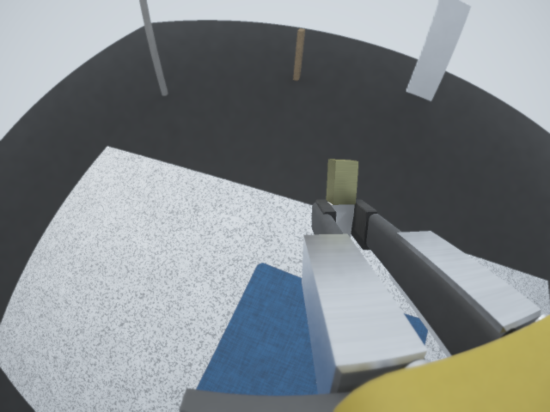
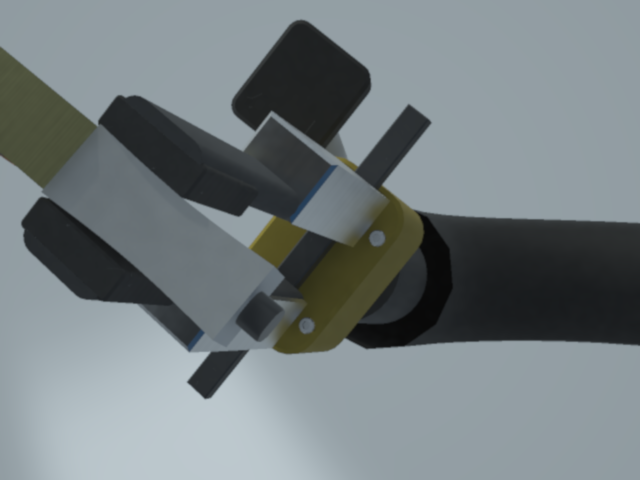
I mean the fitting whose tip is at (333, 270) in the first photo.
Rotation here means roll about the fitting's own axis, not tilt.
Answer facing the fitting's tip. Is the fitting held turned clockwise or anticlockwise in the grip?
Clockwise
